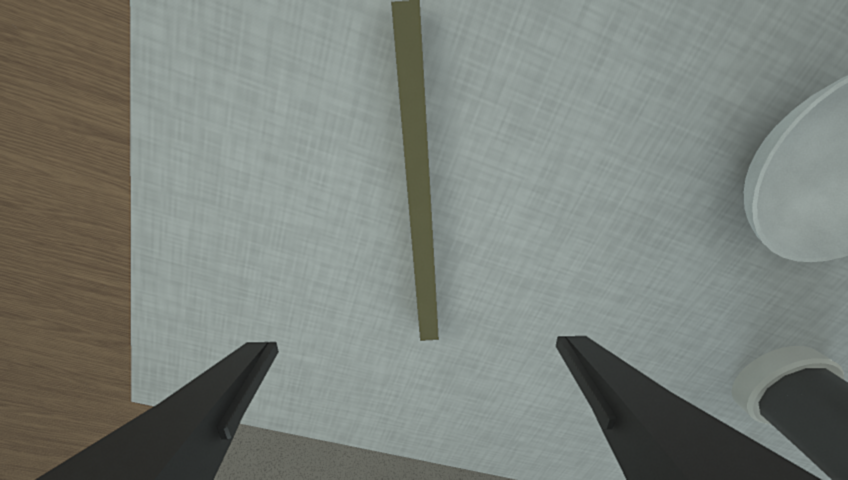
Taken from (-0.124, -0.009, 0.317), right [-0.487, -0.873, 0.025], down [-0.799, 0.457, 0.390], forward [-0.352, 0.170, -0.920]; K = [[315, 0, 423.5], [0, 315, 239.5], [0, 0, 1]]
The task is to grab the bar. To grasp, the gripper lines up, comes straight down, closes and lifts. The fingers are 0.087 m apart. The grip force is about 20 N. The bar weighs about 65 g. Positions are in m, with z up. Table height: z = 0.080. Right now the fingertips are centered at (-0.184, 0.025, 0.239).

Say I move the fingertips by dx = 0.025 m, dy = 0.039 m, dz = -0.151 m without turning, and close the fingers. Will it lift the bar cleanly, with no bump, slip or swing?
No.

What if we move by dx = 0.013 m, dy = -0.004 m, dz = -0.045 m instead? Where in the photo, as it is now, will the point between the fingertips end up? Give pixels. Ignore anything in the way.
(411, 246)

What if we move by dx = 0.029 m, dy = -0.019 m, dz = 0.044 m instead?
(434, 365)

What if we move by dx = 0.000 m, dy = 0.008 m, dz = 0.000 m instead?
(396, 353)
